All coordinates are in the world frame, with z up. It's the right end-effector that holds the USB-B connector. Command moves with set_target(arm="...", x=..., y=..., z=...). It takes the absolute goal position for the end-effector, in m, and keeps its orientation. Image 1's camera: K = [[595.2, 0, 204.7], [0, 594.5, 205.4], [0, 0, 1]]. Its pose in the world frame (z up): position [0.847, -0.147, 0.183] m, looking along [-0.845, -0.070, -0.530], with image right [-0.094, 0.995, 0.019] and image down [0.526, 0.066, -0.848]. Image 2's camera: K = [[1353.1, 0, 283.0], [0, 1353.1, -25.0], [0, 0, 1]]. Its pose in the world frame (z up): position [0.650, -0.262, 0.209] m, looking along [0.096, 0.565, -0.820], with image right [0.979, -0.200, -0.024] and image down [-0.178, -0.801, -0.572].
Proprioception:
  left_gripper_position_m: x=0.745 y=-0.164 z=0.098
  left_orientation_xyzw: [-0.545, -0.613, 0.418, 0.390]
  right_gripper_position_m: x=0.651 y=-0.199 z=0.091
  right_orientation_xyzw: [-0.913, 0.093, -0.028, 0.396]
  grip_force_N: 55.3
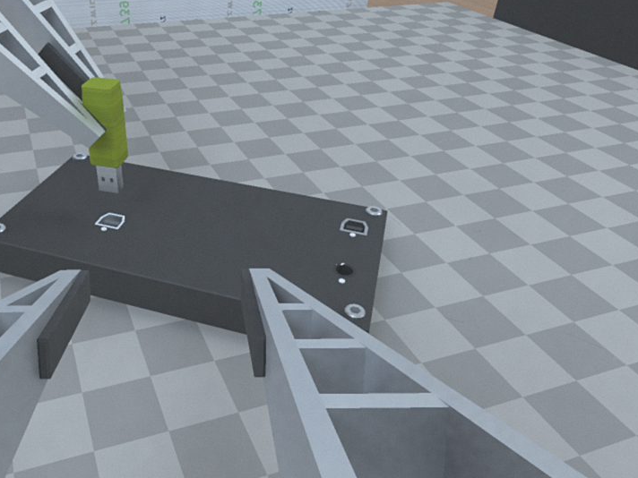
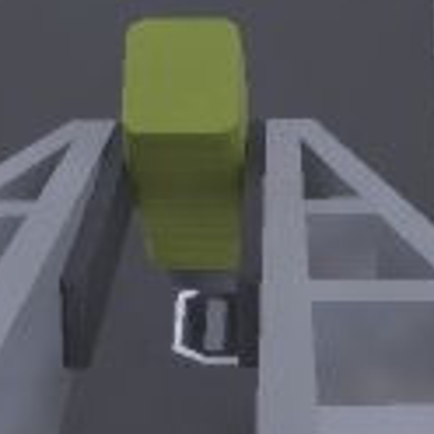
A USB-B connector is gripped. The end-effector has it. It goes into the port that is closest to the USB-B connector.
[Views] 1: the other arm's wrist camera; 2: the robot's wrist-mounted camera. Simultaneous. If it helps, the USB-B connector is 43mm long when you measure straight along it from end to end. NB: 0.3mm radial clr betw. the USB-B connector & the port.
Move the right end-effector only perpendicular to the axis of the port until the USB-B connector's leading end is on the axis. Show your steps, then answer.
Now at x=0.651 y=-0.199 z=0.091
Move by x=0.000 y=-0.002 z=0.000
x: 0.651 + 0.000 = 0.651
y: -0.199 - 0.002 = -0.201
z: 0.091 + 0.000 = 0.091
=> set_target(arm="right", x=0.651, y=-0.201, z=0.091)
